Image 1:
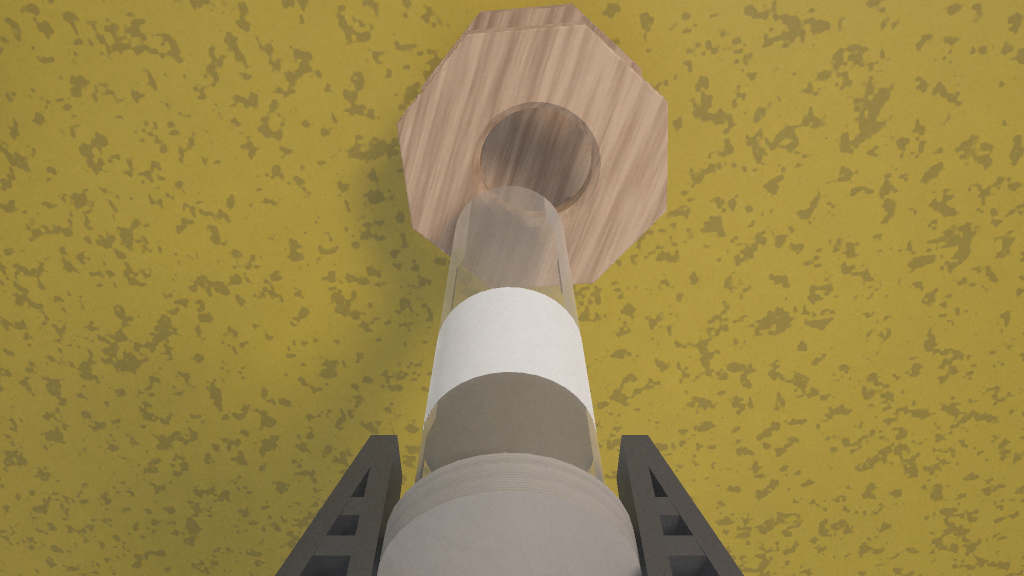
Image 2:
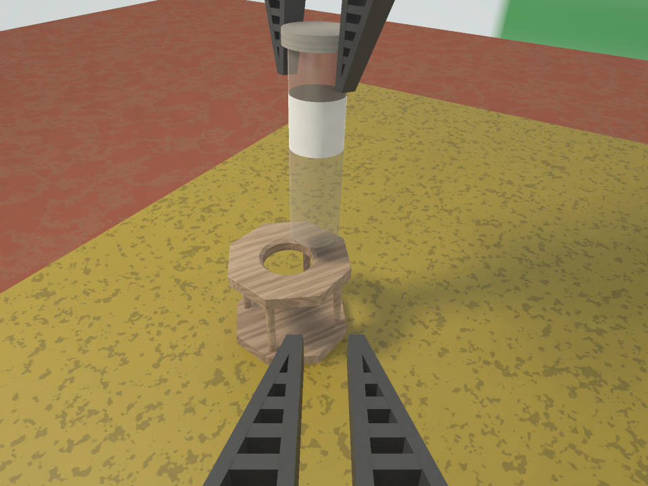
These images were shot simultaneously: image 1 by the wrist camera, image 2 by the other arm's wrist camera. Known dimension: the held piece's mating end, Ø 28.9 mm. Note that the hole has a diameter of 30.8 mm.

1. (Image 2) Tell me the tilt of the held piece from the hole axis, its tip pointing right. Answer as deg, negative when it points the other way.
-1
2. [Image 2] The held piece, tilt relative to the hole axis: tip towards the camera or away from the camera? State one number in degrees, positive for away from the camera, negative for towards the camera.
-2
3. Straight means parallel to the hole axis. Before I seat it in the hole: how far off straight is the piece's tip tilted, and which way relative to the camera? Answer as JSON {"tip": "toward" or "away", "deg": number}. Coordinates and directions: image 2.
{"tip": "toward", "deg": 2}
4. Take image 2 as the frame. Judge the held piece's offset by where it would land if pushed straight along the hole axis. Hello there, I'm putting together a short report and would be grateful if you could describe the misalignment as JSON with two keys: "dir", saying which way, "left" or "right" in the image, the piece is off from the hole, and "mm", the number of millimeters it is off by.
{"dir": "right", "mm": 16.1}
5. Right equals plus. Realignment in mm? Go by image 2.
-16.1 mm
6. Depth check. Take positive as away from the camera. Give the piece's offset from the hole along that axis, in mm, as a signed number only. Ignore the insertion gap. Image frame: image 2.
+5.9
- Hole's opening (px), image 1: (536, 166)
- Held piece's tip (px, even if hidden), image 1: (509, 235)
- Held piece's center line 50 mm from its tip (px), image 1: (509, 334)
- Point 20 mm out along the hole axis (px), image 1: (536, 190)
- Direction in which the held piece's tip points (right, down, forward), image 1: [0.00, -0.47, 0.88]
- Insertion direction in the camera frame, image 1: [0.02, -0.44, 0.90]
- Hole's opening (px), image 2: (288, 255)
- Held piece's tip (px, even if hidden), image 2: (314, 235)
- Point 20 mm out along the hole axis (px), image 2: (287, 228)
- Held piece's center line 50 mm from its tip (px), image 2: (316, 157)
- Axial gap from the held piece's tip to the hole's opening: 11.0 mm
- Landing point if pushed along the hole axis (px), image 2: (314, 249)
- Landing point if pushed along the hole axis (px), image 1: (510, 221)
